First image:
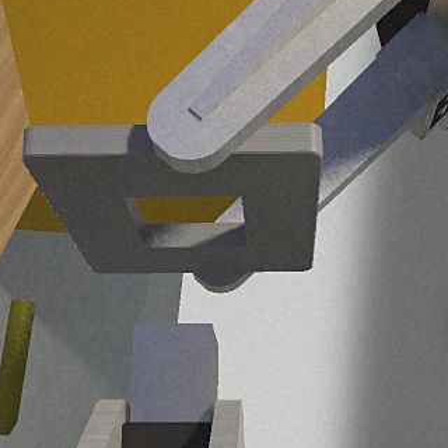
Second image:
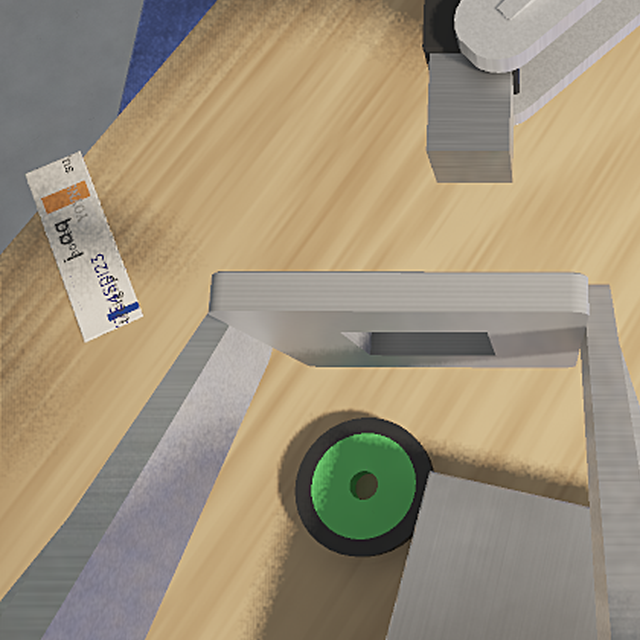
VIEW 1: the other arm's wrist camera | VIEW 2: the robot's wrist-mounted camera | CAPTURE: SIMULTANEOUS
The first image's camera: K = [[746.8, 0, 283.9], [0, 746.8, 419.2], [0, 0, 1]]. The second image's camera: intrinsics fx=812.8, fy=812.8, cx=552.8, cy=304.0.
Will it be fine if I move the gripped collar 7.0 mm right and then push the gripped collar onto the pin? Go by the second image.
Yes. It's already straight, so go ahead.
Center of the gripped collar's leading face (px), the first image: (189, 223)
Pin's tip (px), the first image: (178, 335)
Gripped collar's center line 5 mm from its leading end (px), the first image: (189, 200)
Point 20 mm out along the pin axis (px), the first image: (181, 232)
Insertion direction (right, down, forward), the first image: [0.00, 0.98, -0.19]
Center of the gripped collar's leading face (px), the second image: (425, 311)
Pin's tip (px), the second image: (471, 167)
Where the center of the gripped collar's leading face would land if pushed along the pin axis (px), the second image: (430, 166)
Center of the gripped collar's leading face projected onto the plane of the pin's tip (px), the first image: (186, 346)
